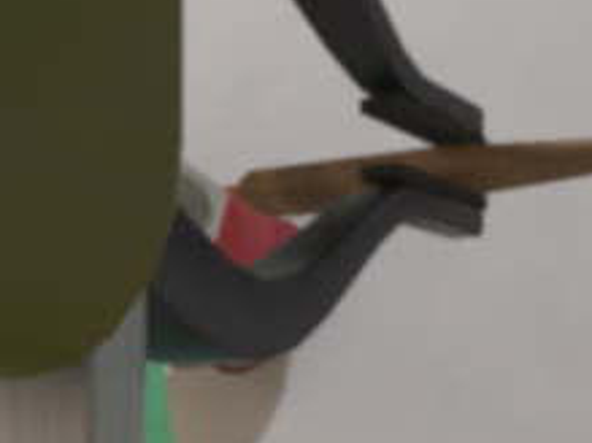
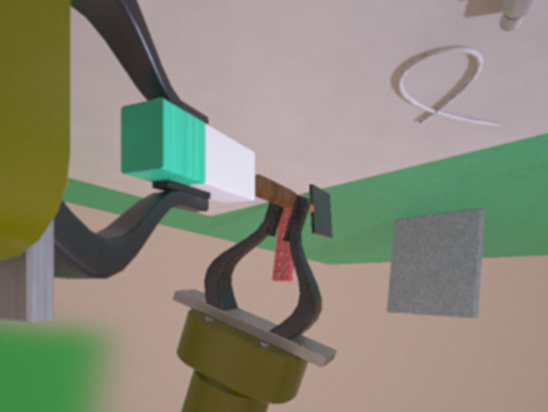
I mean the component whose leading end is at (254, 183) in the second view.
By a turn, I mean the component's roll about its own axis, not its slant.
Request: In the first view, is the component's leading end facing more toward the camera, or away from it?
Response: Away

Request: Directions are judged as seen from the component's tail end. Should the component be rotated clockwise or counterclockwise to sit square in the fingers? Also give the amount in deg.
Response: Counterclockwise, 22.5 deg
